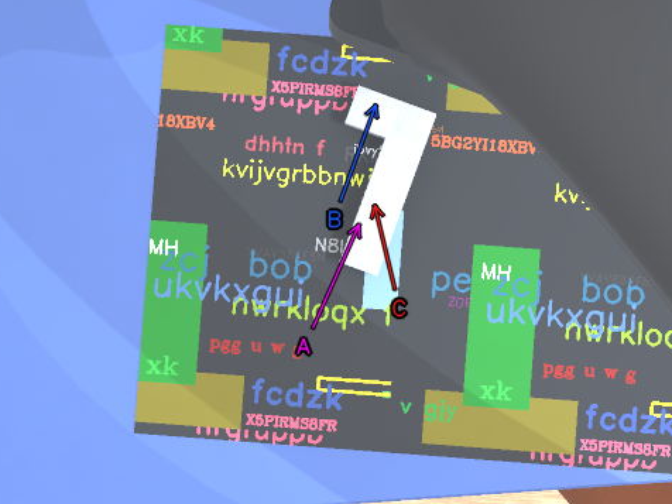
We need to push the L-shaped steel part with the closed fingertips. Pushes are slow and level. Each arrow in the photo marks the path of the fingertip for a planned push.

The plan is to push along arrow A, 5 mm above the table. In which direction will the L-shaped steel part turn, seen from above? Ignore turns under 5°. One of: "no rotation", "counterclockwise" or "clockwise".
no rotation
